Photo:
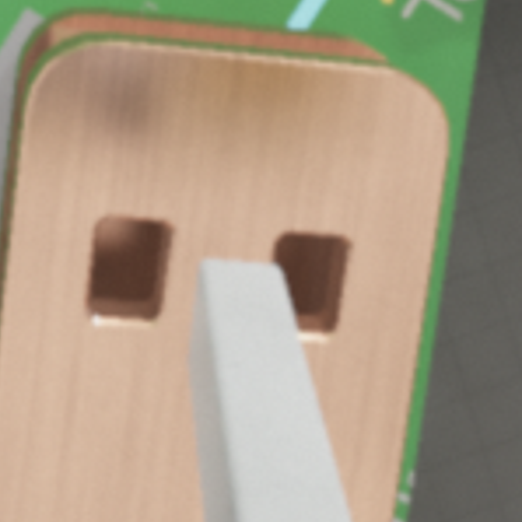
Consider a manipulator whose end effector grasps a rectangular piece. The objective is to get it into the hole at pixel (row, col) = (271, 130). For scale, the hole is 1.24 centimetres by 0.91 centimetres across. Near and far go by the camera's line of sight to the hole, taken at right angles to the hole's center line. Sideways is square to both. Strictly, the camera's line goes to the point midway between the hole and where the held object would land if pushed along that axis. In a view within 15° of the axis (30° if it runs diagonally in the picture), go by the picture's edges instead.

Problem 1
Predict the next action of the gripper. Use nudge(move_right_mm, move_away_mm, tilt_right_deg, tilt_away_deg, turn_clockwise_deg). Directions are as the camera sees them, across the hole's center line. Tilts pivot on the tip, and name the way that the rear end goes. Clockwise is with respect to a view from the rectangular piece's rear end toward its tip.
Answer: nudge(-7.9, 7.3, 6, 0, 2)
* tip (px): (234, 318)
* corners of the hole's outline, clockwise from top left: (98, 217), (174, 224), (161, 324), (86, 318)
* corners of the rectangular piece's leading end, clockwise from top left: (198, 258), (282, 265), (268, 378), (186, 371)
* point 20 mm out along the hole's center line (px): (151, 331)
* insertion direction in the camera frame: [-0.12, -0.14, 0.98]
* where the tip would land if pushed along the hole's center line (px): (168, 190)
